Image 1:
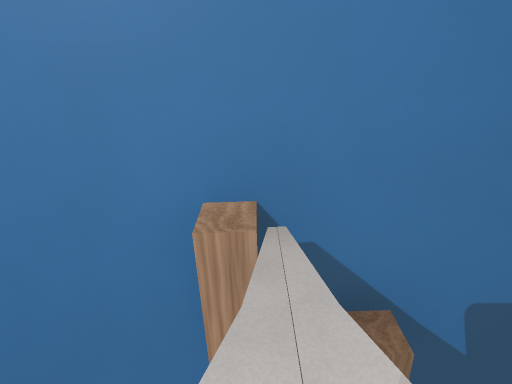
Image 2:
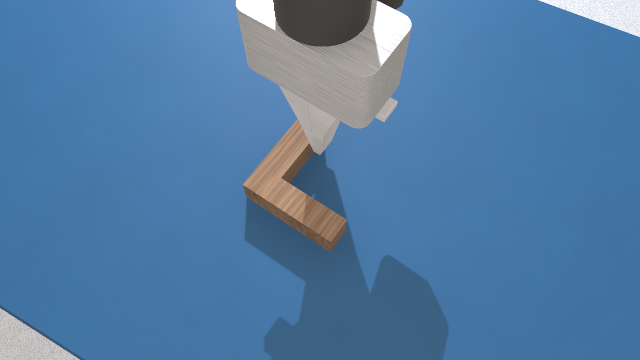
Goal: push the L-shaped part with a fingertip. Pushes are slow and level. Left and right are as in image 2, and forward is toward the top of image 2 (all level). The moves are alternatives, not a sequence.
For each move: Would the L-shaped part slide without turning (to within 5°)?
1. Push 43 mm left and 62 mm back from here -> Yes
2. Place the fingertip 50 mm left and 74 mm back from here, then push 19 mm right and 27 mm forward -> Yes
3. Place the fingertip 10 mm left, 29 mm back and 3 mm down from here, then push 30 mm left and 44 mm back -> No
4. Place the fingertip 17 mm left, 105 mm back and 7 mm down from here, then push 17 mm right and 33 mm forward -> No
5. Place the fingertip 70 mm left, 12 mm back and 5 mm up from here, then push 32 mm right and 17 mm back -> Yes
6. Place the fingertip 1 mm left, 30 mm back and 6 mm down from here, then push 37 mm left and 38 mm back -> No
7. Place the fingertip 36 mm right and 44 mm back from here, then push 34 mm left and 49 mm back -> No
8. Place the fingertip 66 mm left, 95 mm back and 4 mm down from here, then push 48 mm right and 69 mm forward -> Yes
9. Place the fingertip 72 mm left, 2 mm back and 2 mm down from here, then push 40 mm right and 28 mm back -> Yes
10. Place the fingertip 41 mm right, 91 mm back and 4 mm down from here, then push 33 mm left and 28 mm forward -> Yes
